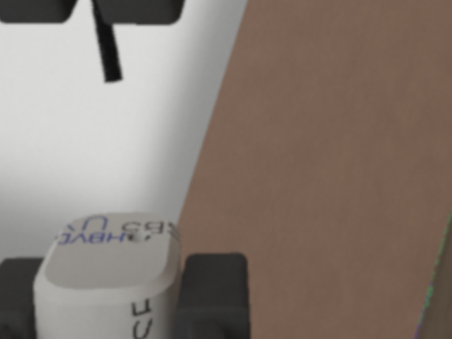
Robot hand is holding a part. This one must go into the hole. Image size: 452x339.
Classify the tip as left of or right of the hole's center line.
Left

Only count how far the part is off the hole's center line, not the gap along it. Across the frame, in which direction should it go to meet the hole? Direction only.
right
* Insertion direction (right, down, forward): [0.02, 0.99, 0.13]
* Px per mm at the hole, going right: 6.3
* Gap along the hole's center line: 28 mm

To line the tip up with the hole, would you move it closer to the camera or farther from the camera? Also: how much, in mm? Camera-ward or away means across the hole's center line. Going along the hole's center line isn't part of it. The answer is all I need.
Farther, 10 mm

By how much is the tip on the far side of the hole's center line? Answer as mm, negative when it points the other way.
-10

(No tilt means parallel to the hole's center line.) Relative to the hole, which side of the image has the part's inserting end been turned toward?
Right

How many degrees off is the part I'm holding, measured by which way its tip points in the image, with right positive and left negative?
7°
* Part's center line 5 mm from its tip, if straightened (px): (112, 46)
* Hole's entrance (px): (139, 236)
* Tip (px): (114, 81)
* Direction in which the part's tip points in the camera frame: [0.16, 0.98, 0.11]
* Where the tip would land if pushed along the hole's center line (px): (122, 268)

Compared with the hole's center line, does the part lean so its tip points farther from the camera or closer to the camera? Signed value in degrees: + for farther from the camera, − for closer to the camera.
-3
